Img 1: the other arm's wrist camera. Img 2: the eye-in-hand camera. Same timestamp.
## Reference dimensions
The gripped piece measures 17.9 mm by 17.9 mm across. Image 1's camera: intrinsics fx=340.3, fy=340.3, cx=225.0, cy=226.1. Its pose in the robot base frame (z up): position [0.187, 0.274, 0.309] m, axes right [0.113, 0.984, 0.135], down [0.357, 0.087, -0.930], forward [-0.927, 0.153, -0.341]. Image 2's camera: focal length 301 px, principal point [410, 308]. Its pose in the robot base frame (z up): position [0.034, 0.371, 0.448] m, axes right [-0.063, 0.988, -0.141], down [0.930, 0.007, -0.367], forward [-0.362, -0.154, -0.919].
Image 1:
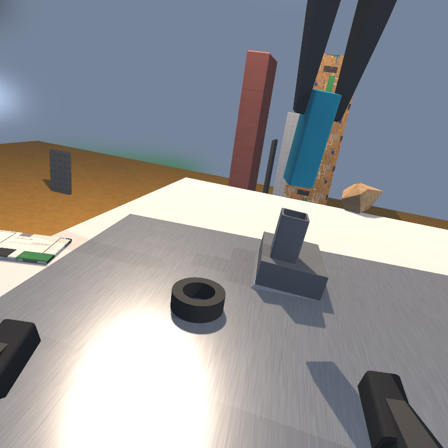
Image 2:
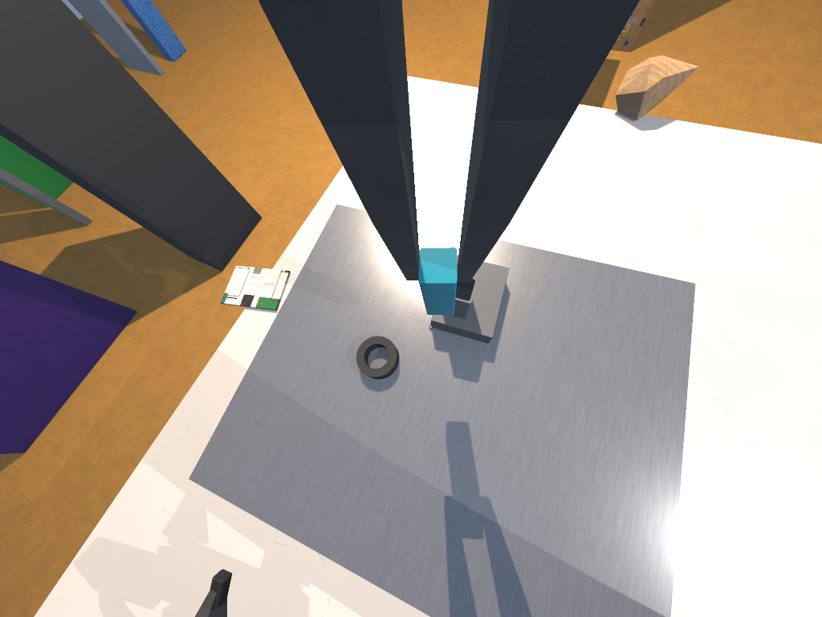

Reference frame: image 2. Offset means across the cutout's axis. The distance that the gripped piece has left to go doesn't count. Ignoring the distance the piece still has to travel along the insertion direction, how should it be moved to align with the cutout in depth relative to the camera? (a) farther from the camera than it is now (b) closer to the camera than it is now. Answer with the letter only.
a

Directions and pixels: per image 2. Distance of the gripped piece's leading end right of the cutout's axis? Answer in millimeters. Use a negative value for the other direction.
-13

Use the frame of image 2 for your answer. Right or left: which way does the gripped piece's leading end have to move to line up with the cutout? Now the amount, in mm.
13 mm right

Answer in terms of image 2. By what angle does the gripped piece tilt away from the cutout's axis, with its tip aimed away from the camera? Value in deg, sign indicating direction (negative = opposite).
6

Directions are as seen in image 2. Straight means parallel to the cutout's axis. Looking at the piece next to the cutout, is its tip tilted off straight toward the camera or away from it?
Its tip is tilted off away from the camera.

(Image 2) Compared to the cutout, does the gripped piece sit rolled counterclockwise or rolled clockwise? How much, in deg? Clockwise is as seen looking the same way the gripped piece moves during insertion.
15° counterclockwise

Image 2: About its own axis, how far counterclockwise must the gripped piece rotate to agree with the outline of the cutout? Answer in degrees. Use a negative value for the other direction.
-15

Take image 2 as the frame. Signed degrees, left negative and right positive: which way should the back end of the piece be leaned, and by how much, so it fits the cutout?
+2°

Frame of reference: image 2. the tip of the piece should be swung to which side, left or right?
left
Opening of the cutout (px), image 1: [295, 214]
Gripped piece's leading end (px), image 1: [297, 182]
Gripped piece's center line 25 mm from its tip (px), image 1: [307, 148]
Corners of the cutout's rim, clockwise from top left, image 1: [283, 208], [305, 213], [307, 220], [284, 214]
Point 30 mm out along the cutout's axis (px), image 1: [305, 179]
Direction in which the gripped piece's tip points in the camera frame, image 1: [-0.18, 0.88, 0.44]
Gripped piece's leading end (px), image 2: [440, 302]
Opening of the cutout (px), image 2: [460, 287]
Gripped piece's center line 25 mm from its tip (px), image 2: [439, 290]
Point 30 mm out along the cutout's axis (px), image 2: [464, 269]
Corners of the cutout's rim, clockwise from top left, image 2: [452, 273], [475, 279], [469, 301], [445, 294]
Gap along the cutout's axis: 31 mm
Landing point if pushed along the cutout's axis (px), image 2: [439, 317]
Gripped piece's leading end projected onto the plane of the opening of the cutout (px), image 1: [285, 222]

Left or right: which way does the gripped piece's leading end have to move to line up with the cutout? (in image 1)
Right

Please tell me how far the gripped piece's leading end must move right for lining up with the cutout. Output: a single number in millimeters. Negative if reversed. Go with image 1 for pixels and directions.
5

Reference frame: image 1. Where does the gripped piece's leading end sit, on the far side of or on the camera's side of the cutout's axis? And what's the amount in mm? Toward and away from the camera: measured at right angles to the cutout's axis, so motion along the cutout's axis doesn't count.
29 mm to the camera's side

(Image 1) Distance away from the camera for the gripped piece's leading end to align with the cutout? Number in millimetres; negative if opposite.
29
